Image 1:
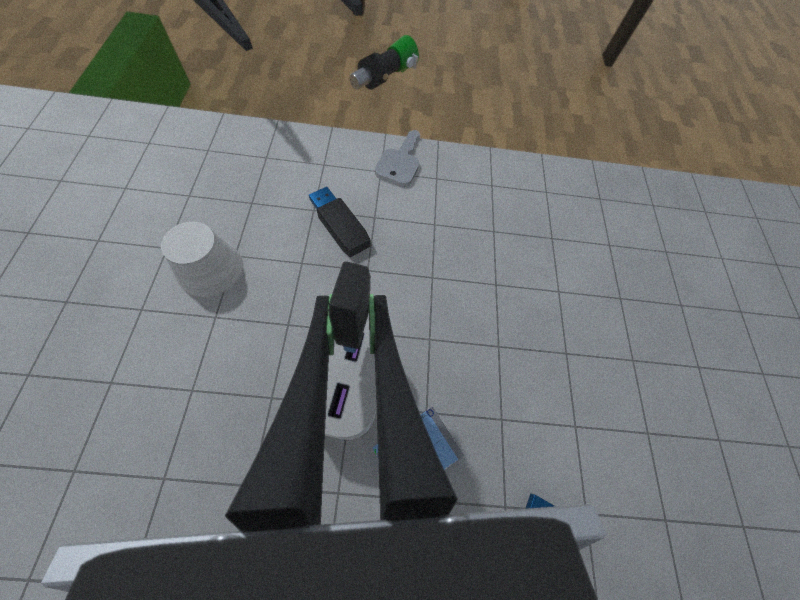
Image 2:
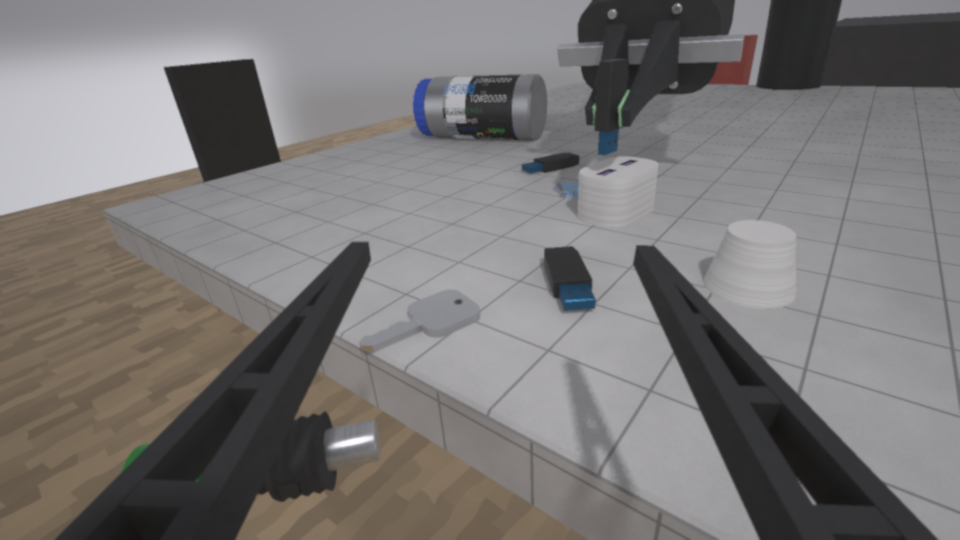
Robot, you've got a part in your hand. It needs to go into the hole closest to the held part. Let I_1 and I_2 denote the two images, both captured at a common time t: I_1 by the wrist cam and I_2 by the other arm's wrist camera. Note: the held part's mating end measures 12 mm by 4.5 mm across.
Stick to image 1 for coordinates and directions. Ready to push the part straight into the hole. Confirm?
Yes. It's lined up and straight, so slide it straight in.

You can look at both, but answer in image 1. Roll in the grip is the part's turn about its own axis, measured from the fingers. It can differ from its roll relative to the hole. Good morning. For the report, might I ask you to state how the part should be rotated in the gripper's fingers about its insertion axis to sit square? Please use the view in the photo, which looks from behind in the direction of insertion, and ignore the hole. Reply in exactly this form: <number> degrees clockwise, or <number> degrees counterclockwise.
16 degrees counterclockwise

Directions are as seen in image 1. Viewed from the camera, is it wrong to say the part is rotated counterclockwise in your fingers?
Yes
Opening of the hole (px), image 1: (354, 345)
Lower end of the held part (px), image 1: (353, 337)
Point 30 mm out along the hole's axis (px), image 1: (352, 319)
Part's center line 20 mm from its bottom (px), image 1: (352, 318)
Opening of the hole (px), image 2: (606, 172)
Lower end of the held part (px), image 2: (607, 152)
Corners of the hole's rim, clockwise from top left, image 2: (595, 174), (608, 168), (617, 170), (603, 175)
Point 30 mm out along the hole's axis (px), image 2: (610, 113)
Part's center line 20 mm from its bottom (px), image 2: (610, 112)
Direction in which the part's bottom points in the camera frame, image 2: [0.07, 0.88, 0.46]
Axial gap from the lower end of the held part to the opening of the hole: 0.0105 m
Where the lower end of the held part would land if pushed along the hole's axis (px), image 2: (606, 172)
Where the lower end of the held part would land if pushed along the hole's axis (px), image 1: (354, 345)
